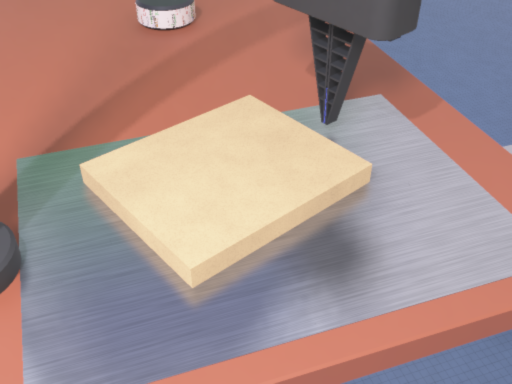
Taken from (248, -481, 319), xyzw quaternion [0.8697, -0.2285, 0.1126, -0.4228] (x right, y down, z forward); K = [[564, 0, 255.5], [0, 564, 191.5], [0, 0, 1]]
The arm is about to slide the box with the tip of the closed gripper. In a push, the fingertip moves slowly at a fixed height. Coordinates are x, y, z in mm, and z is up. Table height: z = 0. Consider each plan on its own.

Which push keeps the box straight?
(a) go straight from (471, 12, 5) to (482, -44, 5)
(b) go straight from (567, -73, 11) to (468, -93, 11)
(b)

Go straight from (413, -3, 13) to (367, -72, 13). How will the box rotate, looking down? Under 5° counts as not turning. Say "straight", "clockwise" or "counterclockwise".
counterclockwise

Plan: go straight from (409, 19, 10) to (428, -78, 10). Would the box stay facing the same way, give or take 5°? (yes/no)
yes

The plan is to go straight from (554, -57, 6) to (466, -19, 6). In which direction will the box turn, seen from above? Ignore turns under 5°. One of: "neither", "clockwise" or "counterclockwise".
counterclockwise

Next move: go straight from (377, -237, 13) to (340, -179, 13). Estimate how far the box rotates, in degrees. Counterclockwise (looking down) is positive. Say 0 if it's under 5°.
-12

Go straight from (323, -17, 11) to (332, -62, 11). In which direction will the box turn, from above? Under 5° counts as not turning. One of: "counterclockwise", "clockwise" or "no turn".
counterclockwise
